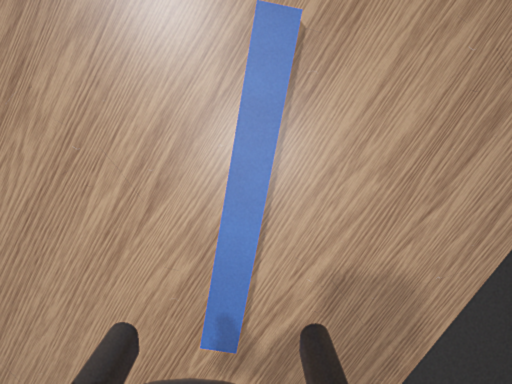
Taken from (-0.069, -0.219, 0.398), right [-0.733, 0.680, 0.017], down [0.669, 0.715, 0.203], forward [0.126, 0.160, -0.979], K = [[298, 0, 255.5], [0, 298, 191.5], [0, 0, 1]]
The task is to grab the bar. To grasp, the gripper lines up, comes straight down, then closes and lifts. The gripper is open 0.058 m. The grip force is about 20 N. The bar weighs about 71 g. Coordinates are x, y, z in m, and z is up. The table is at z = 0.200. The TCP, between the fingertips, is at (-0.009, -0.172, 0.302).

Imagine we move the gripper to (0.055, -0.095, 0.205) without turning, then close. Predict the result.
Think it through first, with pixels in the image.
Open fingertips: (203, 367) and (280, 367)
Their height above the table: 0.005 m
Way in: clear.
Between the pads: nothing. They close 0.011 m to the side of it.
Answer: The fingers miss it, and close on air.

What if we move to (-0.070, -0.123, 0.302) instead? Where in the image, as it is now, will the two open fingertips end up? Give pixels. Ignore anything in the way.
(353, 322) and (508, 323)

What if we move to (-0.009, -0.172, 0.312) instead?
(129, 360) and (303, 361)
